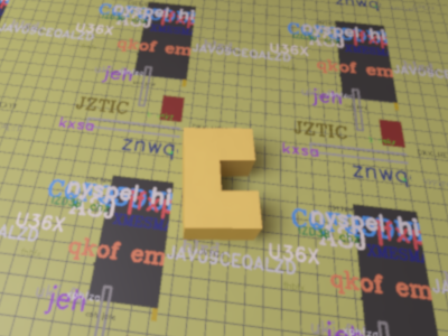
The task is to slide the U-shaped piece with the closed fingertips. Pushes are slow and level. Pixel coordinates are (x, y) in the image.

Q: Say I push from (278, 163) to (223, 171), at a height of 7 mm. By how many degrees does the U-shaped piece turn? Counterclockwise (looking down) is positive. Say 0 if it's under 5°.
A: 21

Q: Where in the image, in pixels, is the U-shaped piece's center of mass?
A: (215, 183)

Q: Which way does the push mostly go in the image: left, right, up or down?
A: left
